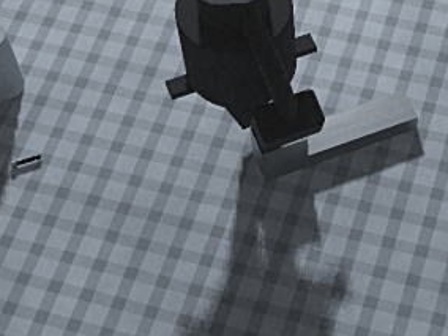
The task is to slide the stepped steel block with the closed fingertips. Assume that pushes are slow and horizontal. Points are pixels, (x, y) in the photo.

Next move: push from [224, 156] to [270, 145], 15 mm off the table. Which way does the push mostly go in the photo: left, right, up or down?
right

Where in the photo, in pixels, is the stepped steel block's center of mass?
[318, 136]

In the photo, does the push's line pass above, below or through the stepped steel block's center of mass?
Through it

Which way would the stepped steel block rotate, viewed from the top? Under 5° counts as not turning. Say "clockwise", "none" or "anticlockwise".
none
